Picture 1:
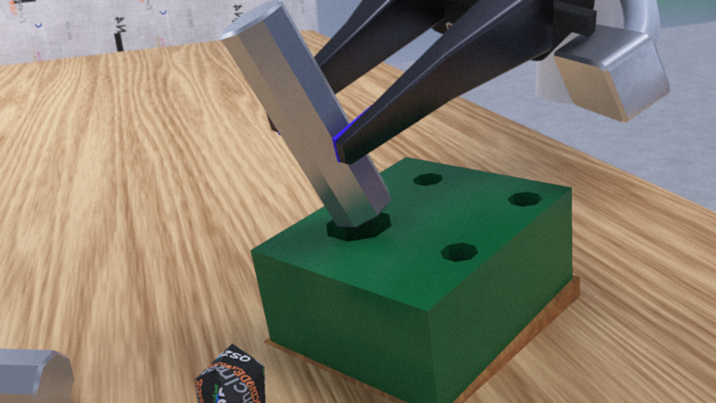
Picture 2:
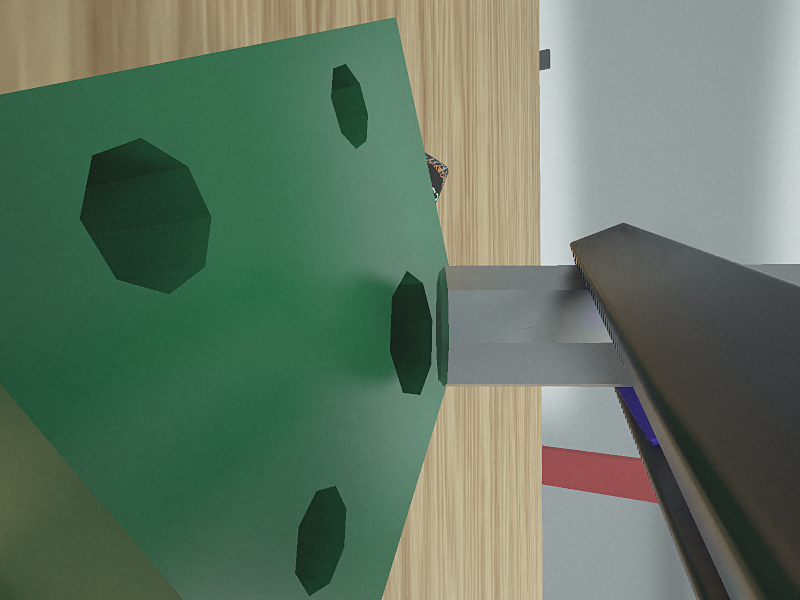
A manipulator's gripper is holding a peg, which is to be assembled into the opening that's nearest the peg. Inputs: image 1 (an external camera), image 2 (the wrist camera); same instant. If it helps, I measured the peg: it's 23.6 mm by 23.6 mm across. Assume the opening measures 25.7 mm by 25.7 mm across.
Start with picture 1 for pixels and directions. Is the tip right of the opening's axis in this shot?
Yes

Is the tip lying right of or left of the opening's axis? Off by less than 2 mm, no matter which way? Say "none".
Right

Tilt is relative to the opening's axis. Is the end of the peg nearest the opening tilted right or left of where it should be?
right

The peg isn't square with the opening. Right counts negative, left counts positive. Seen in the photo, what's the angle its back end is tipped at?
20.2°

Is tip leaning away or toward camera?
away

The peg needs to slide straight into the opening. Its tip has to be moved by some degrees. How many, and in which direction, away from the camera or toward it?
2.3 degrees, toward the camera.

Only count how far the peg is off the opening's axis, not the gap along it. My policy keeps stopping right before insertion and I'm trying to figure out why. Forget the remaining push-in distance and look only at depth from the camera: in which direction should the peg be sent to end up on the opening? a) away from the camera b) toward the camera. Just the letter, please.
a

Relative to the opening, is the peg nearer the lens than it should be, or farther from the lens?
Nearer
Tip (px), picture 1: [364, 209]
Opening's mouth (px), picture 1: [358, 224]
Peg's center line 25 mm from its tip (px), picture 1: [334, 158]
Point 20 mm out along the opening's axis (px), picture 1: [351, 178]
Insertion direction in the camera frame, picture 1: [0.13, 0.90, 0.42]
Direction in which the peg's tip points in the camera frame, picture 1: [0.46, 0.78, 0.43]
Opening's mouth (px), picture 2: [413, 333]
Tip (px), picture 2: [438, 327]
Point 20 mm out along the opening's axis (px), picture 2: [506, 331]
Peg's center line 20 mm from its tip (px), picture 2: [535, 327]
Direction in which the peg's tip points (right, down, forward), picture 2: [-1.00, 0.00, 0.03]
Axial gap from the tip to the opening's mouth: 6.6 mm
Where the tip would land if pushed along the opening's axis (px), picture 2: [408, 328]
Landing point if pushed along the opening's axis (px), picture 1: [366, 224]

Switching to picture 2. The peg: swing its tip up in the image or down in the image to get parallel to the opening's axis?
Down

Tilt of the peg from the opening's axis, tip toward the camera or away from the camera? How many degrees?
20.2° toward

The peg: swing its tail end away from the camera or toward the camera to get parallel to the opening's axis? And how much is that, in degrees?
20.2° toward
